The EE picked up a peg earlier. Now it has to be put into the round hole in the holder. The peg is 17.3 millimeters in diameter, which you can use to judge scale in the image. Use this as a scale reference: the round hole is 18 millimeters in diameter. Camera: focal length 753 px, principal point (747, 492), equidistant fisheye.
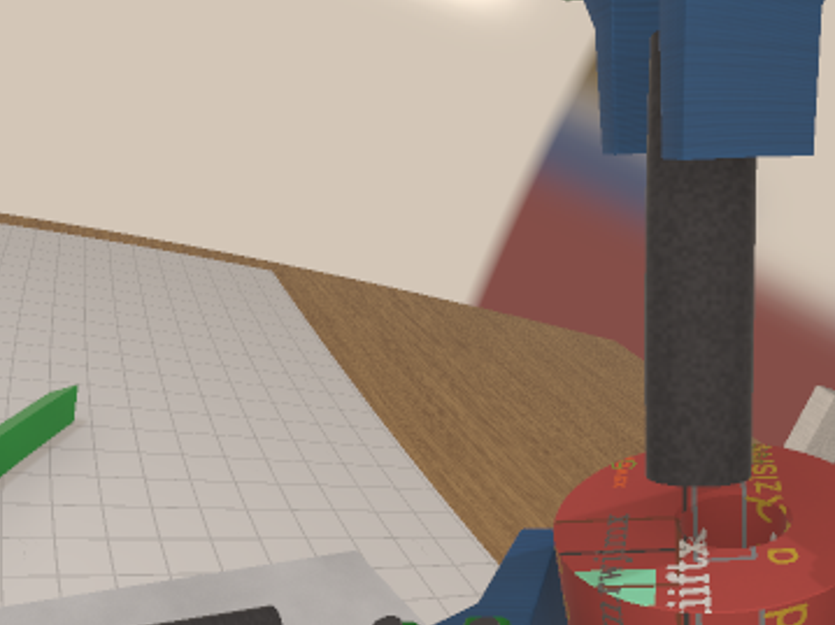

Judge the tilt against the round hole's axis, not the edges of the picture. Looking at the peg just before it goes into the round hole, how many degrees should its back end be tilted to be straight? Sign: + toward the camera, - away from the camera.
+15°
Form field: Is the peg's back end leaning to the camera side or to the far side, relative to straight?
The back end leans 15° to the far side.
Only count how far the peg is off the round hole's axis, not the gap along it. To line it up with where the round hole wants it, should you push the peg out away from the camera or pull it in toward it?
Pull in
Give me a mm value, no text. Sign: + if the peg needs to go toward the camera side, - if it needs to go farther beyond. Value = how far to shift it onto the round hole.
1.7
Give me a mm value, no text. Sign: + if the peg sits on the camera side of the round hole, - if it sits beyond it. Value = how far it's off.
-1.7
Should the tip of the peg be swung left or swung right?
It should be swung right.
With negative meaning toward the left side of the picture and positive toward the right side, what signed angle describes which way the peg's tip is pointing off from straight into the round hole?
-2°
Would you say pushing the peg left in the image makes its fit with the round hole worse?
Yes
